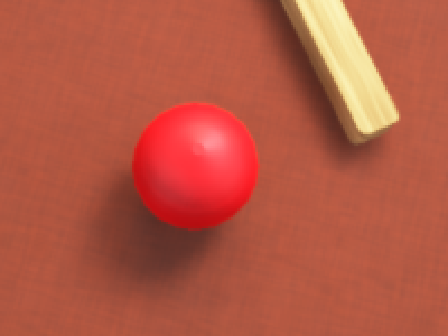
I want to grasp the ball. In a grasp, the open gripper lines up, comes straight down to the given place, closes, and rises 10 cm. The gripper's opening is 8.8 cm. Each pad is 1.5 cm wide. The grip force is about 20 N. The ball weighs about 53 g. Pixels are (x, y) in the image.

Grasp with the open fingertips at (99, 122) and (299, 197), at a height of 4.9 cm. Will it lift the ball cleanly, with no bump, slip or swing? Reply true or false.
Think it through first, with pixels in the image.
Way in: clear.
The fingers overlap it by 0.6 cm from their tips.
They meet a corner or a slope.
That's too steep for friction to hold.
Answer: false
